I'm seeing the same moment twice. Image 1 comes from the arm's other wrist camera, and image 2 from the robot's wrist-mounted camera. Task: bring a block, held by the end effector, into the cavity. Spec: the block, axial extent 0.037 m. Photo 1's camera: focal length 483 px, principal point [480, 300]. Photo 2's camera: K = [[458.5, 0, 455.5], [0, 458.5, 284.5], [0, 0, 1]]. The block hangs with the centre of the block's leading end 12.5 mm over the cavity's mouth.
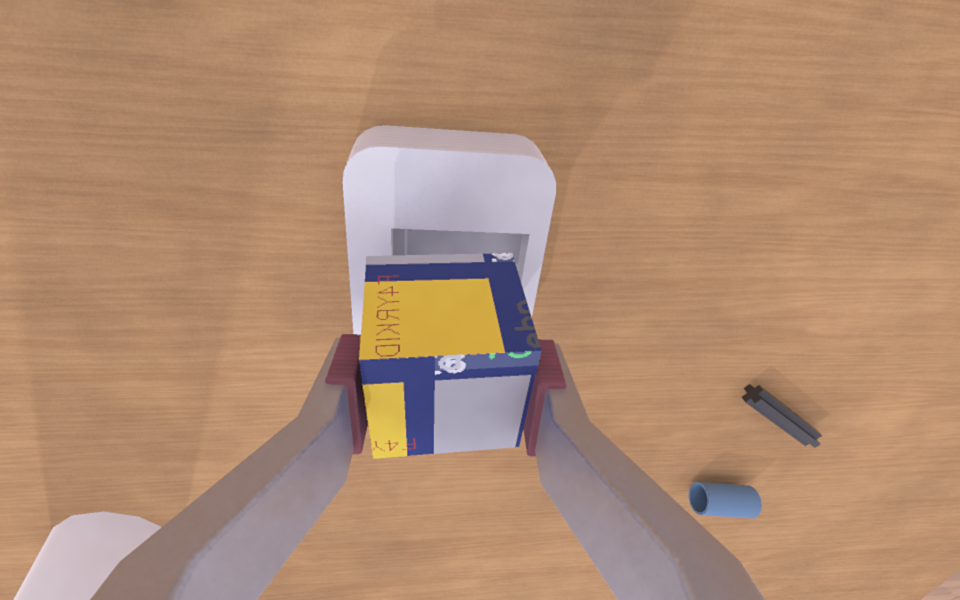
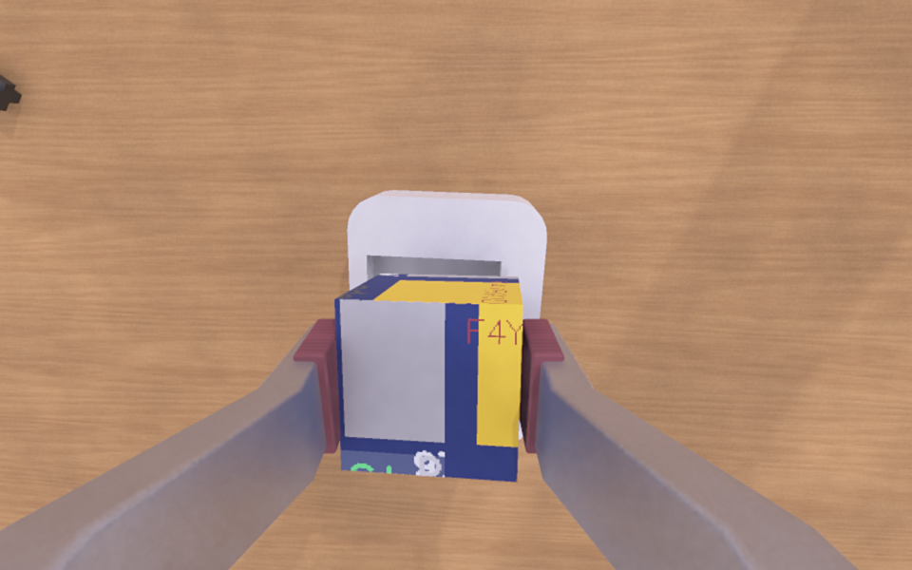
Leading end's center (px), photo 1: [439, 307]
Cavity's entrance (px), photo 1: [457, 288]
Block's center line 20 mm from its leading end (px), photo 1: [444, 357]
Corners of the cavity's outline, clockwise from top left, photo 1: [391, 228], [529, 234], [511, 339], [392, 337]
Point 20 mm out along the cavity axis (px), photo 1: [460, 326]
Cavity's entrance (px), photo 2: [432, 321]
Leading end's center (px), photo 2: [448, 341]
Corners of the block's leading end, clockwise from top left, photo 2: [380, 273], [518, 276], [514, 408], [383, 401]
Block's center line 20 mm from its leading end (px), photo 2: [438, 365]
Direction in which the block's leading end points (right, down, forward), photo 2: [0.11, -0.17, 0.98]
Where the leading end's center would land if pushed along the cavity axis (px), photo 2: [451, 326]
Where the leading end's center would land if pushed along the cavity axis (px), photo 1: [438, 285]

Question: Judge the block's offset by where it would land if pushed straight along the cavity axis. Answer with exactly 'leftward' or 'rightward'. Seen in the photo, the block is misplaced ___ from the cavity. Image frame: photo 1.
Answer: leftward

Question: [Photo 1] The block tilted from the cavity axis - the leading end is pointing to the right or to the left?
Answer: Left

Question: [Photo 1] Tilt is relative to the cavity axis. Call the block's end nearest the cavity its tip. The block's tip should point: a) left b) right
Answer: b

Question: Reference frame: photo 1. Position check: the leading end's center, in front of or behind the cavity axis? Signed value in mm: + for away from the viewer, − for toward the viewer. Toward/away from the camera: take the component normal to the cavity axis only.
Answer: -2.0

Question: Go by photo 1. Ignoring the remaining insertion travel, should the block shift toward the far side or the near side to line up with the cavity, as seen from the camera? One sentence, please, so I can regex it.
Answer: It should shift toward the far side.

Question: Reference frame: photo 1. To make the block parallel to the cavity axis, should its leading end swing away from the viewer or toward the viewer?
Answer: Away

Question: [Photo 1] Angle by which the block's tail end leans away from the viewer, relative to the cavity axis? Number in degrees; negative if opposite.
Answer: 7

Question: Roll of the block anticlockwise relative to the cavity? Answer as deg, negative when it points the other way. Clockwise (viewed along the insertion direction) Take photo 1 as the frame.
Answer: 2

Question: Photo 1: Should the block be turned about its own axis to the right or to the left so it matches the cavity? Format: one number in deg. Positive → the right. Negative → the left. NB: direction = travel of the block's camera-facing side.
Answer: 2

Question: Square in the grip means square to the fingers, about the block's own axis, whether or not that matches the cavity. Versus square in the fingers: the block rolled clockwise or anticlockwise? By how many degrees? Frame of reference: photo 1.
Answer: 0°

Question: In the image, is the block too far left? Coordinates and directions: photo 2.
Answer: No

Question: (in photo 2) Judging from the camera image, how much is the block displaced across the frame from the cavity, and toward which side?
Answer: 6.2 mm toward the right

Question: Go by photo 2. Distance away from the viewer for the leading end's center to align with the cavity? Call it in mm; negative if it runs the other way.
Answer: 0.0

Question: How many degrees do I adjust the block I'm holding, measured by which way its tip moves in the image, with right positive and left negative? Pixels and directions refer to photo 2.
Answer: -4°

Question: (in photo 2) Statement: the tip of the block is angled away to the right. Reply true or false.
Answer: true
